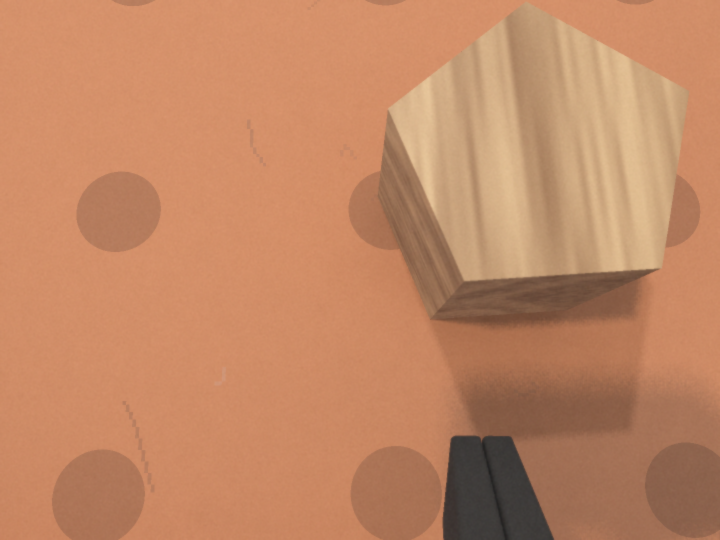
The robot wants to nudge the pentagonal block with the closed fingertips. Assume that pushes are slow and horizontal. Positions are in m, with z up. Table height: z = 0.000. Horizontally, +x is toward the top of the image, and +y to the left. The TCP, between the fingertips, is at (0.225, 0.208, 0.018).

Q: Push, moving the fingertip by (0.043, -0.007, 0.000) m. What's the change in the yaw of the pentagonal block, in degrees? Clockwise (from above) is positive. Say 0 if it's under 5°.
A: 0
